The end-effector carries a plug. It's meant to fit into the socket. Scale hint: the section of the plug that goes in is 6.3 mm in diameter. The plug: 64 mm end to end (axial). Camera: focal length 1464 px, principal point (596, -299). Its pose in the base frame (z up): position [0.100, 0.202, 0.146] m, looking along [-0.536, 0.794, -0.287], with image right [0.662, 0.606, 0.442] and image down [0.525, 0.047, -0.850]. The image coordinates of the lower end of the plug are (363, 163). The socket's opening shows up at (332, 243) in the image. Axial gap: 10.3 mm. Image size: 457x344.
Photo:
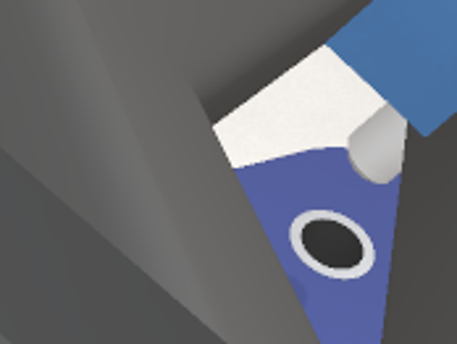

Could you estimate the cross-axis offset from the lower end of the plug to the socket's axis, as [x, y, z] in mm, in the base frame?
[1.1, 0.2, 0.0]
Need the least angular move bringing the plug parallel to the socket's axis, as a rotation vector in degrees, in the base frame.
[16, -14, 0]
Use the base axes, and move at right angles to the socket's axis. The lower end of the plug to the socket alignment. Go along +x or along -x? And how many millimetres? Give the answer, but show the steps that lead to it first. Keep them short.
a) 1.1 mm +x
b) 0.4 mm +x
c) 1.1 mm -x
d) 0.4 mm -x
Move right ≈ 1.1 mm, along [0.83, 0.55, 0.00]
Move to the far side ≈ -0.4 mm, along [-0.55, 0.83, 0.00]
x: 1.1 × 0.83 + -0.4 × -0.55 = 1.1 mm
Final answer: a
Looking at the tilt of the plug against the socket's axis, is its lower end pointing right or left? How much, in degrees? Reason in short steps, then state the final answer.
Lower end at (363, 163)
10 mm back along its center line: (431, 105)
If it were straight, that would be at (401, 89)
The difference has a component of 33.4 px right
At about 9.72 px/mm, that's 33.4 / 9.72 = 3.4 mm
Its rear end leans asin(3.4 / 10) = 20° that way, so its lower end points left
Final answer: 20° left
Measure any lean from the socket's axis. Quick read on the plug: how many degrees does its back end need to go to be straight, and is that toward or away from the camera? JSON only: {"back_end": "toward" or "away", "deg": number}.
{"back_end": "toward", "deg": 6}
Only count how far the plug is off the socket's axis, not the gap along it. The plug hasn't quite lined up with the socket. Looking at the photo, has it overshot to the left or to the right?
It has overshot to the left.
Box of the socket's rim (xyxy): [300, 218, 363, 269]
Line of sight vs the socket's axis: 51°
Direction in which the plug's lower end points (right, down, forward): [-0.73, 0.66, 0.18]
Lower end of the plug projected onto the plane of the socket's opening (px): (324, 237)
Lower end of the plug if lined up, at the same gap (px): (371, 170)
